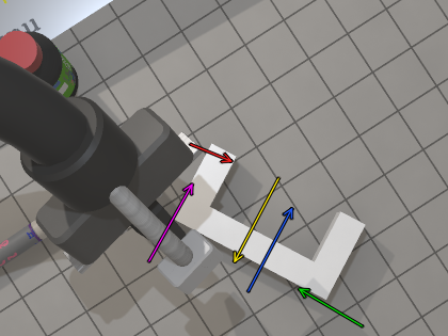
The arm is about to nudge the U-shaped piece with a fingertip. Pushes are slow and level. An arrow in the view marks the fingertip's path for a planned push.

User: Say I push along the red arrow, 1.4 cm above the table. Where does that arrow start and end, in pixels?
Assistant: From [190, 144] to [231, 161]

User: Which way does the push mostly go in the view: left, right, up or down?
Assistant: right

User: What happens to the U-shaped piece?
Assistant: It slides, and turns clockwise by about 10° (seen from above).
